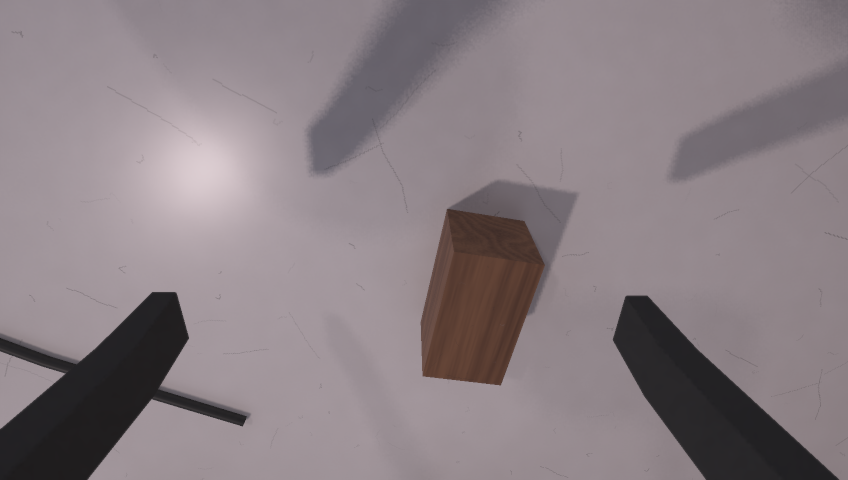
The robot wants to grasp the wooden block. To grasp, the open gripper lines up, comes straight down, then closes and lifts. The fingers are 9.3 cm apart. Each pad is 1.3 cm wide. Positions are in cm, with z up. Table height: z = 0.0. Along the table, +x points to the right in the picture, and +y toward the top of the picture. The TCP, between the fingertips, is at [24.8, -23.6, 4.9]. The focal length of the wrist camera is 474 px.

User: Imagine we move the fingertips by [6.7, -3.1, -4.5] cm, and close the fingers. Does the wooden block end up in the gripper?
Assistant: No.

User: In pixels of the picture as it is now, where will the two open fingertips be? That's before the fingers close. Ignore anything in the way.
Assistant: [470, 301] and [744, 303]

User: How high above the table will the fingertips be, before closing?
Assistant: 0.4 cm
